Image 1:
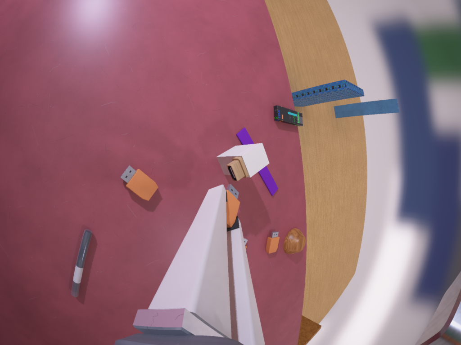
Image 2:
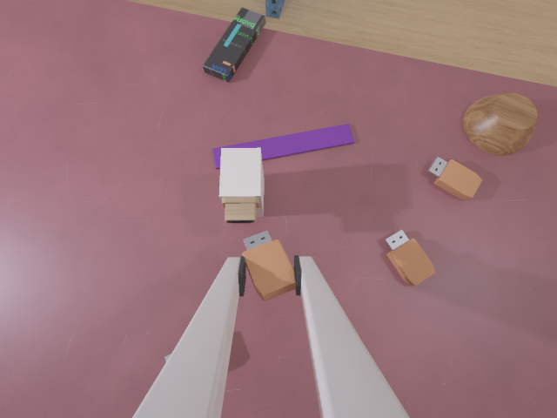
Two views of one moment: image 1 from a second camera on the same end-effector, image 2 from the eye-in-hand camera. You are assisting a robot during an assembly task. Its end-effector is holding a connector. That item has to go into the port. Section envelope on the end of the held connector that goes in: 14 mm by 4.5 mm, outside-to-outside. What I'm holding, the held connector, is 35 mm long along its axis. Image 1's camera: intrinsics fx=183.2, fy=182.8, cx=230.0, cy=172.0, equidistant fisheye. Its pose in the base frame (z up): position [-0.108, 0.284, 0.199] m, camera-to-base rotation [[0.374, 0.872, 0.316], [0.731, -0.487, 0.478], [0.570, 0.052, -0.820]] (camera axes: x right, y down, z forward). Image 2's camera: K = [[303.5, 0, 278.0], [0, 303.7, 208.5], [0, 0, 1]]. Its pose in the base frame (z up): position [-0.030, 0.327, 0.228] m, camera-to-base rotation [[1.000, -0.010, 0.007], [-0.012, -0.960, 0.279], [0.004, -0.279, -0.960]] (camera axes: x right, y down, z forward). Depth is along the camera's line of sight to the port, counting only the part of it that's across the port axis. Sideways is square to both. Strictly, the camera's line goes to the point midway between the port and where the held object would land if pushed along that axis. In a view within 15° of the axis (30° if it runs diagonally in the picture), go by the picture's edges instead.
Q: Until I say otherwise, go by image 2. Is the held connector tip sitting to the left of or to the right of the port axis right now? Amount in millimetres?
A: 8.5 mm right

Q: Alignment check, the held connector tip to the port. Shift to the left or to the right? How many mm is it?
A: 8.5 mm left

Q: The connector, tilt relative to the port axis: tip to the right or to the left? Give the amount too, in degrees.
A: 19° left

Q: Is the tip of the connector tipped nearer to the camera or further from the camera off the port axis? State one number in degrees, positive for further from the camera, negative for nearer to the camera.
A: 27

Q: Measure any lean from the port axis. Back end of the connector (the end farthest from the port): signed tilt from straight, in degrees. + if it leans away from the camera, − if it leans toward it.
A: -27°

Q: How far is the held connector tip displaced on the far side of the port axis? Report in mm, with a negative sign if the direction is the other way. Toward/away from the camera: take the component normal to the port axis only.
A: -10.2

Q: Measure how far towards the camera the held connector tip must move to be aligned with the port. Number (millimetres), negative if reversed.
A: -10.2

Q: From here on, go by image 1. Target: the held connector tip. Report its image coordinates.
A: x=233, y=188

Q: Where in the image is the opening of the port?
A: x=231, y=173

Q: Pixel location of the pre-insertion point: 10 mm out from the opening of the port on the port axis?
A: x=224, y=178

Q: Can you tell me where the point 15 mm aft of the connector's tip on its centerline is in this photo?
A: x=228, y=202

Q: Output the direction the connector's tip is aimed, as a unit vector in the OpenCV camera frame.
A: [0.25, -0.75, 0.62]

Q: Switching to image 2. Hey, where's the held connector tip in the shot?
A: x=255, y=236

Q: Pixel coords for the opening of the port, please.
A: x=240, y=221

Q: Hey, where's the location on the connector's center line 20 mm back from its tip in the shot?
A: x=268, y=266

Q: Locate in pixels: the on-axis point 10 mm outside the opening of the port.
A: x=240, y=238

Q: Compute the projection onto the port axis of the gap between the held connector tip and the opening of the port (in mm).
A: 10.8

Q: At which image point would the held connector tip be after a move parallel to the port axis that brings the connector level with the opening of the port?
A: x=255, y=217

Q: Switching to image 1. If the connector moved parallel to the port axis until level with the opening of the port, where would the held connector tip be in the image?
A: x=241, y=182

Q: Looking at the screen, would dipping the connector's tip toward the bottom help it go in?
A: Yes

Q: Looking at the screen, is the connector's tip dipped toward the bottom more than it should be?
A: No

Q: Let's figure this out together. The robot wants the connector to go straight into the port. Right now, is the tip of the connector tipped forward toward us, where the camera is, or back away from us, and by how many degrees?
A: Back away from us, 15 degrees.

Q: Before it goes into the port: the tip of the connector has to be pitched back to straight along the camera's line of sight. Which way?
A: Toward the lens
